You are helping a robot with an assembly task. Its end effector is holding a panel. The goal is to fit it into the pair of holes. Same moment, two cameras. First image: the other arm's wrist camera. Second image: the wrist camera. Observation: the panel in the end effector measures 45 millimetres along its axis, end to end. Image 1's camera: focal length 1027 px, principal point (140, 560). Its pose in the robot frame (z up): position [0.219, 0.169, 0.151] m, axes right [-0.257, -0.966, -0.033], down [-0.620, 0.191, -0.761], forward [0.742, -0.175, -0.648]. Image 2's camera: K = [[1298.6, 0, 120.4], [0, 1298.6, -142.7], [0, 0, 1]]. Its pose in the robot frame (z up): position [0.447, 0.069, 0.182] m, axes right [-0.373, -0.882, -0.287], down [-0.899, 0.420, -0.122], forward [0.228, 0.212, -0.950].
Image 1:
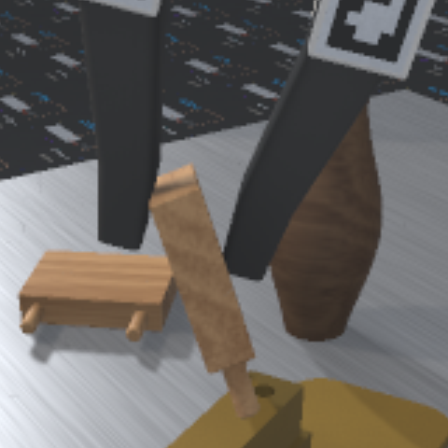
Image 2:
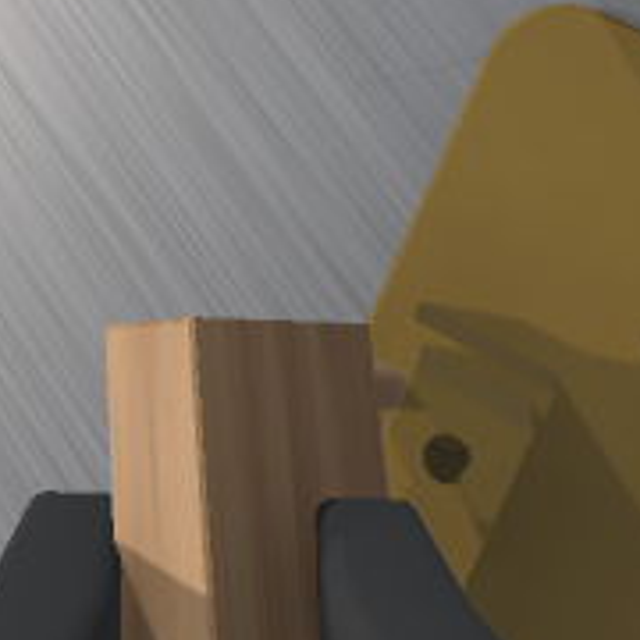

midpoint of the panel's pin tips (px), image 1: (243, 390)
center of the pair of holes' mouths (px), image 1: (227, 425)
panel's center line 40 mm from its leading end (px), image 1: (182, 209)
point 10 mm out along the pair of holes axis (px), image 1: (228, 384)
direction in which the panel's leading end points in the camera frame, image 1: [0.35, 0.84, 0.41]
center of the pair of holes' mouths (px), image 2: (386, 594)
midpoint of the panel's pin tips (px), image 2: (407, 552)
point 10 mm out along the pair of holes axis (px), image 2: (377, 635)
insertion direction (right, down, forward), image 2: [0.29, 0.12, 0.95]
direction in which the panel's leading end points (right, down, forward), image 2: [0.60, 0.29, 0.75]
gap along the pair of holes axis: 5 mm
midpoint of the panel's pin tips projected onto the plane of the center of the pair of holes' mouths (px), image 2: (411, 535)
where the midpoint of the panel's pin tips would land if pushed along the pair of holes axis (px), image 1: (243, 409)
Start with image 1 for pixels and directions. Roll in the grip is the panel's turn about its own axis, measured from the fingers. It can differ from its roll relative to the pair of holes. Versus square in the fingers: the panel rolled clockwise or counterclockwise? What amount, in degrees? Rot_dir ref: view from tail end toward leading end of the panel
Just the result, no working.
counterclockwise, 4.5°
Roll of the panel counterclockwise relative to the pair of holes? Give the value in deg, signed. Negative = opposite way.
34.9
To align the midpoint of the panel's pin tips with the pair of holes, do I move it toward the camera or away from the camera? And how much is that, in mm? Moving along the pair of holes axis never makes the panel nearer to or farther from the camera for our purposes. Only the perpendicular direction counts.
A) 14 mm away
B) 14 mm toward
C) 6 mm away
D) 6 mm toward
D
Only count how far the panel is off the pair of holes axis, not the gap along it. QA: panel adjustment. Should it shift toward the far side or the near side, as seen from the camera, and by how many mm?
Near side, 6 mm
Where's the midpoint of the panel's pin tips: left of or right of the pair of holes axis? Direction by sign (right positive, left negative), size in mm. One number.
3
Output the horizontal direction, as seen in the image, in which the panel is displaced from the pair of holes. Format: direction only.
right
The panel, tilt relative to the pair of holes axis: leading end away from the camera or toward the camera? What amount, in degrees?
toward, 12.7°
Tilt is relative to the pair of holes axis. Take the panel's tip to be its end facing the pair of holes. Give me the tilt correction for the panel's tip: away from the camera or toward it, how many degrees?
Away from the camera, 12.7°
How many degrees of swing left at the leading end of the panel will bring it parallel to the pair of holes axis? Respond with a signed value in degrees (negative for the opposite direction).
19.9
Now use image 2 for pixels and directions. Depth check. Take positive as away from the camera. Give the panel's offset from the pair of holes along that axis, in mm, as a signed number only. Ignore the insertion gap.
-7
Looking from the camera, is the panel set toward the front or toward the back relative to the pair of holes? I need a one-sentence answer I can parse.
It is set toward the front.
